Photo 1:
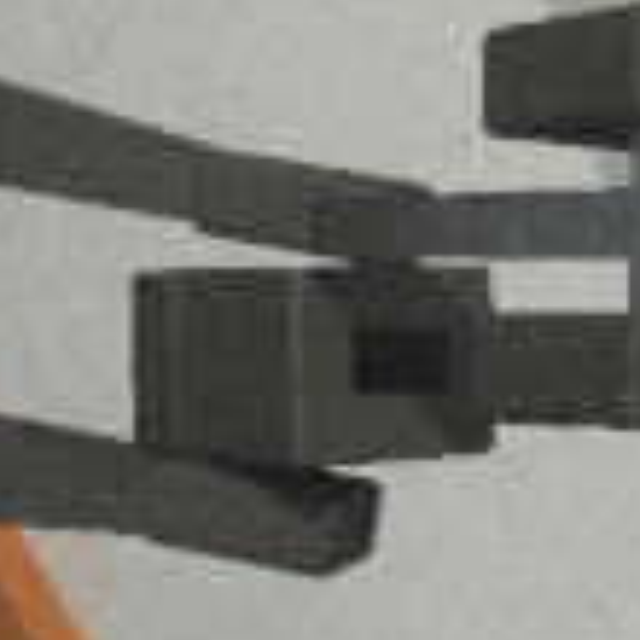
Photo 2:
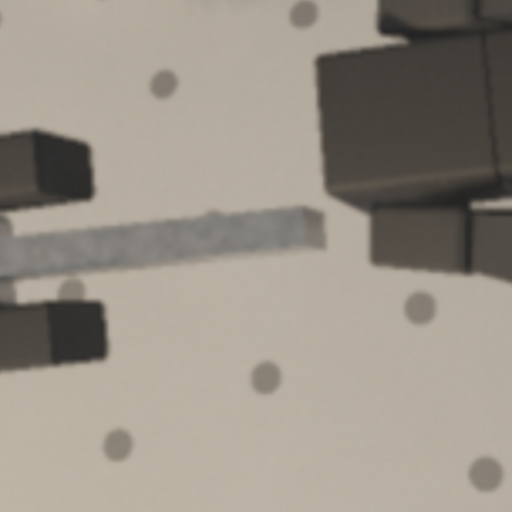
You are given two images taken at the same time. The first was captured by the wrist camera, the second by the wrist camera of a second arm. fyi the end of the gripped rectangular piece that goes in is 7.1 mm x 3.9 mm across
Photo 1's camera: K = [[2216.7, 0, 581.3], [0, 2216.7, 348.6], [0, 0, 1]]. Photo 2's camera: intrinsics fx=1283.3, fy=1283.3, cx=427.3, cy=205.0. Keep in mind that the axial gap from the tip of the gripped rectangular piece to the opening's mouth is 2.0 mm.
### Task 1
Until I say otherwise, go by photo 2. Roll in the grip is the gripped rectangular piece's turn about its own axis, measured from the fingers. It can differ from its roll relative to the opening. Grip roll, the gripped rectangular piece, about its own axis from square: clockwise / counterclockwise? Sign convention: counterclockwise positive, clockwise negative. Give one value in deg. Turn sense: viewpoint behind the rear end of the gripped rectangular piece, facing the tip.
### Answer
+1
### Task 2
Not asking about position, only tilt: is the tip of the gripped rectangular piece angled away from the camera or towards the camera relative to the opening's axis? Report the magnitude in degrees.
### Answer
0°
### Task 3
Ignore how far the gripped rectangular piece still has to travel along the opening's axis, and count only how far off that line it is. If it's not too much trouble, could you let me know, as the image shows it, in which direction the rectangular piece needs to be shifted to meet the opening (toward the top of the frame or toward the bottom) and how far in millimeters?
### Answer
Toward the top of the frame, 8 mm
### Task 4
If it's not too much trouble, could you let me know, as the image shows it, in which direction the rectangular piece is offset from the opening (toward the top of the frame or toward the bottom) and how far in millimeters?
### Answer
Toward the bottom of the frame, 8 mm
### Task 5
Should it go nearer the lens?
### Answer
No
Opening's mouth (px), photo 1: [399, 363]
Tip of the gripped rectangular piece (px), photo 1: [356, 229]
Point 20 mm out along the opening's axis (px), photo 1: [580, 370]
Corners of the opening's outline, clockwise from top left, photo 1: [350, 330], [446, 327], [447, 395], [351, 401]
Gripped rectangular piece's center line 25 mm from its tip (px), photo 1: [590, 225]
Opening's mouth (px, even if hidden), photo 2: [341, 139]
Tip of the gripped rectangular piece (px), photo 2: [315, 228]
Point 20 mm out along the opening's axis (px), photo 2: [153, 164]
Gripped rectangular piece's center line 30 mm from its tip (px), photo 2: [26, 257]
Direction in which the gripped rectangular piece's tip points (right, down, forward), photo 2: [0.98, -0.10, -0.19]
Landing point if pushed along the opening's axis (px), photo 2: [335, 226]
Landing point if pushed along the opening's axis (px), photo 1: [339, 230]
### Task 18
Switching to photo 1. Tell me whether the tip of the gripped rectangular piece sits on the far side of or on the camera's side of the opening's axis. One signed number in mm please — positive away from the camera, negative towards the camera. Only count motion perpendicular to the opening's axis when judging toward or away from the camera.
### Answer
-5
